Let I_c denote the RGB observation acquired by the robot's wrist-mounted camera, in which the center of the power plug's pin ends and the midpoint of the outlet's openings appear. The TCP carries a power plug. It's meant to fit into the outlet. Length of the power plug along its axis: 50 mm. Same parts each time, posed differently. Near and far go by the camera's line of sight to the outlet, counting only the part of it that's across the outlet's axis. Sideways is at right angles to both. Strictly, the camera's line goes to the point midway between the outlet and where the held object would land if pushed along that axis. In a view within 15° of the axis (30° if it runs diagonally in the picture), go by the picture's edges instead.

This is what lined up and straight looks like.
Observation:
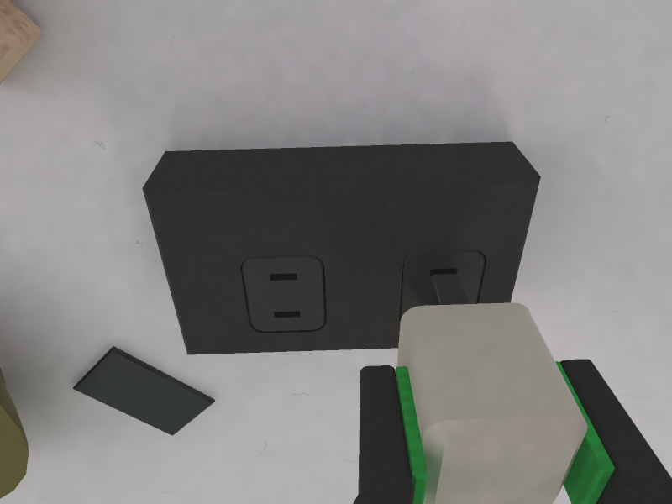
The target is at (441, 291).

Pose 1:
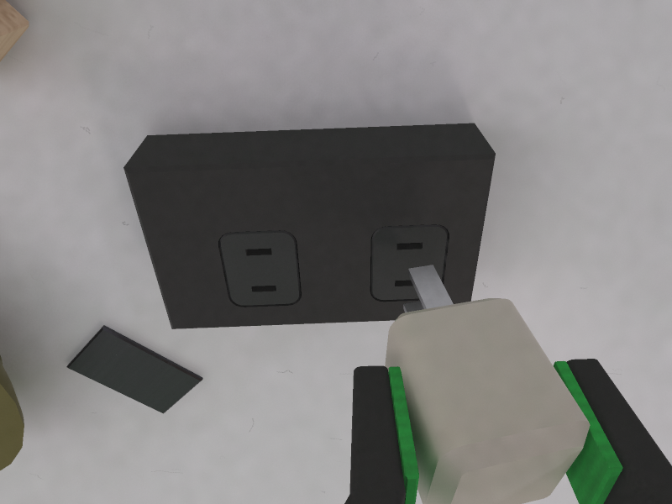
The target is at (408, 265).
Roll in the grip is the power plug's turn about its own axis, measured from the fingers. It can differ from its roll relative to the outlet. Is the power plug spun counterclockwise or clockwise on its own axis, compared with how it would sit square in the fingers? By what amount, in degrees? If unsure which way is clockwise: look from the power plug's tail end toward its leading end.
1° clockwise
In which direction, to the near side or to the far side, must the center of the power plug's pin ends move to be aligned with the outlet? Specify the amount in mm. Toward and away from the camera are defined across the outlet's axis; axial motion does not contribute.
2.7 mm to the far side
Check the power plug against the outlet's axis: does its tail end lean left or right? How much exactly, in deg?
8° right
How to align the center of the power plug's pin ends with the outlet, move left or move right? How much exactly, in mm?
0.9 mm left
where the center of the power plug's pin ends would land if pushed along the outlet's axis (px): (409, 256)
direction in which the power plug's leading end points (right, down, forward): [-0.21, -0.66, 0.72]

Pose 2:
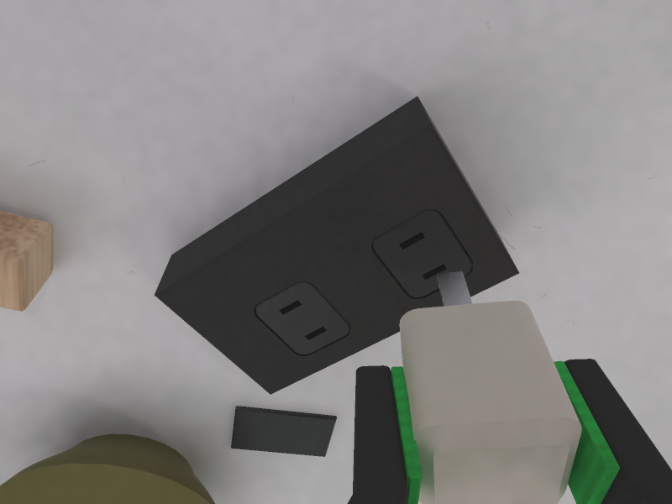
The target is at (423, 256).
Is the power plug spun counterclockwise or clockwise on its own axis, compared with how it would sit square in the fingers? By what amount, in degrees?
7° counterclockwise
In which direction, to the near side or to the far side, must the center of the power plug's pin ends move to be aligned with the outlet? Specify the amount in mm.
4.7 mm to the near side
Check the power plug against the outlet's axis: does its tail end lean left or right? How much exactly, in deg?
3° left
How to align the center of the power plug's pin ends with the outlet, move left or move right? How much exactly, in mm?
3.7 mm left
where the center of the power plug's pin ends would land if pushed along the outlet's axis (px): (440, 265)
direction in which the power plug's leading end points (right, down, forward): [0.02, -0.59, 0.81]

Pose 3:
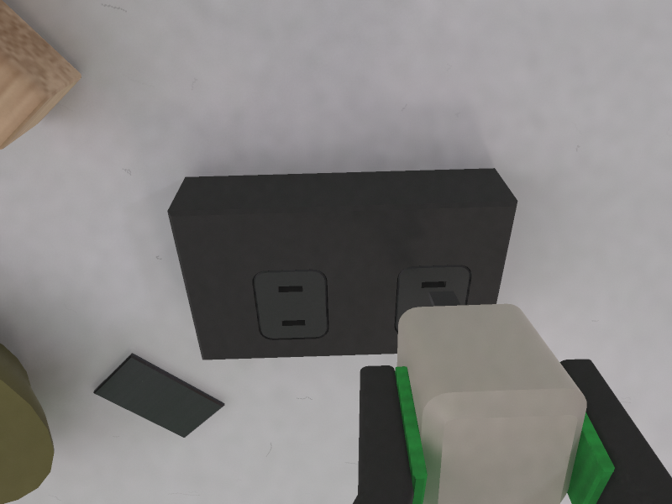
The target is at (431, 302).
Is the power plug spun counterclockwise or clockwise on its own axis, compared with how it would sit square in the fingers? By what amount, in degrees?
0°
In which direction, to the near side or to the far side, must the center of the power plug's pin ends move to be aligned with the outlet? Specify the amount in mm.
5.6 mm to the far side
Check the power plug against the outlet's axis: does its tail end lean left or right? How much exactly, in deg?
3° right
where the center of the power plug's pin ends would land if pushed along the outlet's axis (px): (431, 286)
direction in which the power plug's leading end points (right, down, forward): [-0.03, -0.40, 0.92]

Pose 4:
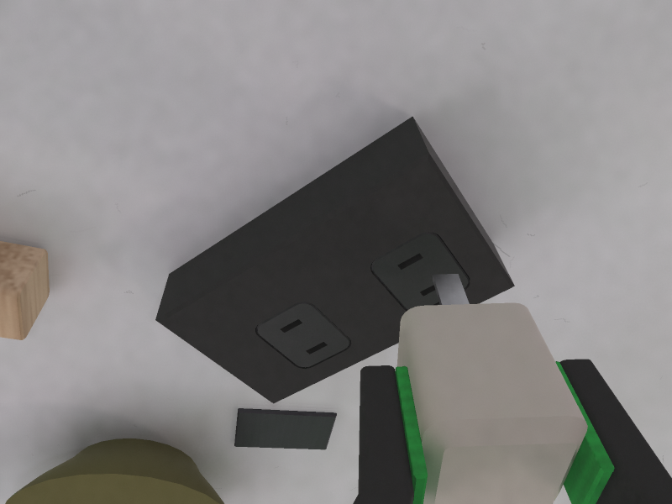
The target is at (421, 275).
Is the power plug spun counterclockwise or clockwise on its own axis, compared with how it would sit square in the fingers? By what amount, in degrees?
0°
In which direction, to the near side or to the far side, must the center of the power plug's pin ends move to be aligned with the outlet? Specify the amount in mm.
1.2 mm to the far side
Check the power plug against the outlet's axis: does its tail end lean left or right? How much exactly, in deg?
1° left
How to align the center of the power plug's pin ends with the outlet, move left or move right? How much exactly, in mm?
3.7 mm left
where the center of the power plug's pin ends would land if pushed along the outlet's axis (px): (433, 268)
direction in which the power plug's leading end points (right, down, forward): [-0.03, -0.57, 0.82]

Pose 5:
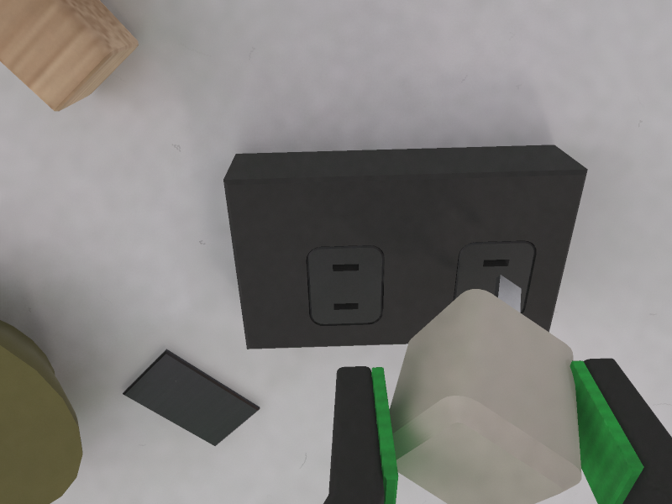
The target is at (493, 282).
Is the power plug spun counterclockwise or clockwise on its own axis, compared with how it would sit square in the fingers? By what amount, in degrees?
30° clockwise
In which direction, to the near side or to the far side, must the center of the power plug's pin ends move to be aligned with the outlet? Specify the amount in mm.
4.2 mm to the far side
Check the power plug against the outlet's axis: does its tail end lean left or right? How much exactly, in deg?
20° left
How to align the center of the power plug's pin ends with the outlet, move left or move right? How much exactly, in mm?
2.0 mm right
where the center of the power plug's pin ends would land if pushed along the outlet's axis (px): (480, 275)
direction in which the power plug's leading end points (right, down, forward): [0.31, -0.56, 0.77]

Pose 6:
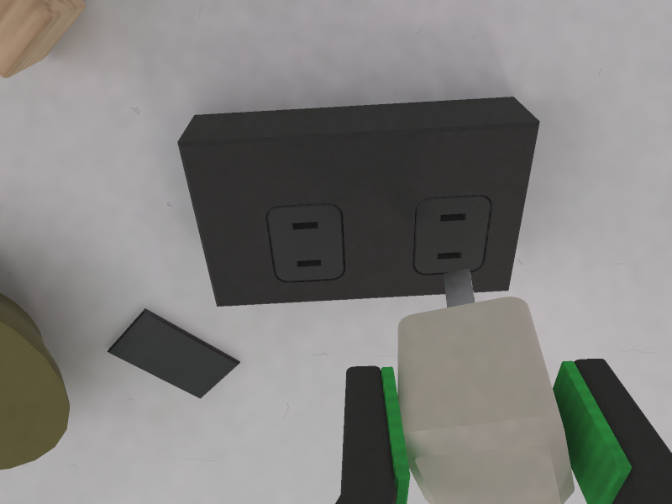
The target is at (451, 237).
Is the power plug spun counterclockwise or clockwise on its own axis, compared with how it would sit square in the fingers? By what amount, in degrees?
20° counterclockwise
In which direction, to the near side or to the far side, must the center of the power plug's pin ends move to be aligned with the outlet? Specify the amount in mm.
4.0 mm to the near side
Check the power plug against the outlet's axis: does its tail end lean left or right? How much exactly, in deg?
8° left
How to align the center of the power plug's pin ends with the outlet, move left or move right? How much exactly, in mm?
2.4 mm right
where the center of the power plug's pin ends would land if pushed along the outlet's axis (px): (447, 250)
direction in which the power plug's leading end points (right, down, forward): [0.10, -0.61, 0.78]

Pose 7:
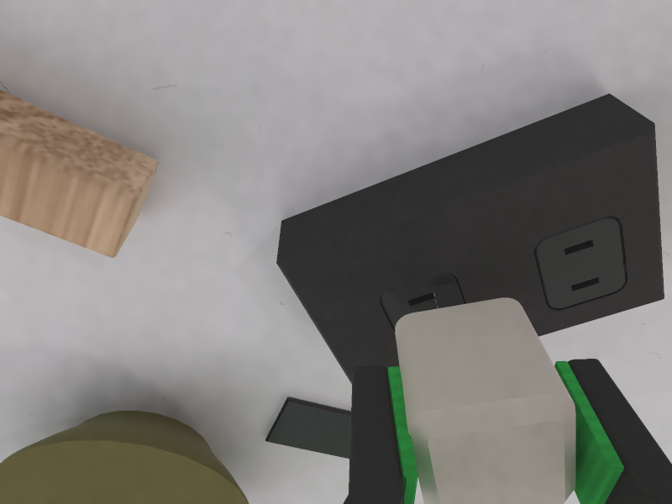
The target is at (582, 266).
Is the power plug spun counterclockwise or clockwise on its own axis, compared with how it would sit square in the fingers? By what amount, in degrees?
12° counterclockwise
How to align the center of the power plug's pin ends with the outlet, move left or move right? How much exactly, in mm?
34.0 mm right
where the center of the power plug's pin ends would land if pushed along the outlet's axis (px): (446, 302)
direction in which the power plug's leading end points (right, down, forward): [0.03, -0.47, 0.88]
